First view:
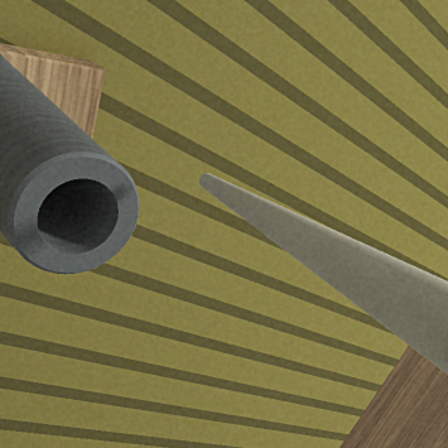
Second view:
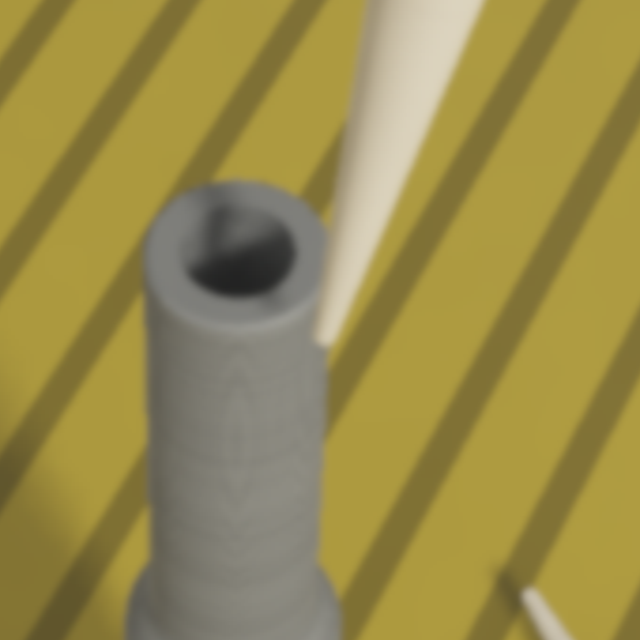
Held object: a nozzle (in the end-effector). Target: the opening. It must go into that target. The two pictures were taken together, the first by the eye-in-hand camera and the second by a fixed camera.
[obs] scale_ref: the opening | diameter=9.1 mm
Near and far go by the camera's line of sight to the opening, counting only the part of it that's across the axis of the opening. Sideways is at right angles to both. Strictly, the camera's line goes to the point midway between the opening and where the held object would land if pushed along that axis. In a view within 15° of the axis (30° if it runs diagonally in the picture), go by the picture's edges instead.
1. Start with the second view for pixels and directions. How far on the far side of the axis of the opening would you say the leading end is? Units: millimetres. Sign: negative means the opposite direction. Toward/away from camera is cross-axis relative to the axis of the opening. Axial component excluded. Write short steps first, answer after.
The second view: leading end at (324, 335), opening at (237, 251)
The first view: leading end at (206, 180), opening at (79, 217)
Let g be the gap along the axis, d the offset away from the second view's camera, and s the offset to the right in the second view
s ≈ 6.7 mm
In the second view it looks -6.0 mm out along the axis: 0.6 g + 0.8 d - 0.02 s = -6.0
In the first view it looks 5.6 mm out along the axis: 0.62 g - 0.53 d - 0.57 s = 5.6
Solving: g = 5.4 mm, d = -11.4 mm
Answer: -11.4
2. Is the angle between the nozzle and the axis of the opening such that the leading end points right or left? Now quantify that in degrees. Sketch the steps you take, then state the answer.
Leading end at (324, 335)
30 mm back along its center line: (398, 80)
If it were straight, that would be at (336, 73)
The difference has a component of 62.7 px right
At about 15.01 px/mm, that's 62.7 / 15.01 = 4.2 mm
Its rear end leans asin(4.2 / 30) = 8° that way, so its leading end points left
Answer: left, 8°
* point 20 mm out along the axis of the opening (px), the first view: (177, 316)
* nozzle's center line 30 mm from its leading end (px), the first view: (387, 289)
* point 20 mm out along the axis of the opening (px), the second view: (239, 85)
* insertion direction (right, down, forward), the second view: [0.03, 0.65, 0.76]
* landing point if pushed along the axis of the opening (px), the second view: (322, 376)
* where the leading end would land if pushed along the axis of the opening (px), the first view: (180, 158)
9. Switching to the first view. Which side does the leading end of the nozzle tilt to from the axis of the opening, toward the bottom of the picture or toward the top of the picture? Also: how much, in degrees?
down, 6°
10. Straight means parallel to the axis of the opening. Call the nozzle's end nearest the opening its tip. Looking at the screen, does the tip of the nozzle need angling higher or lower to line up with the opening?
Higher
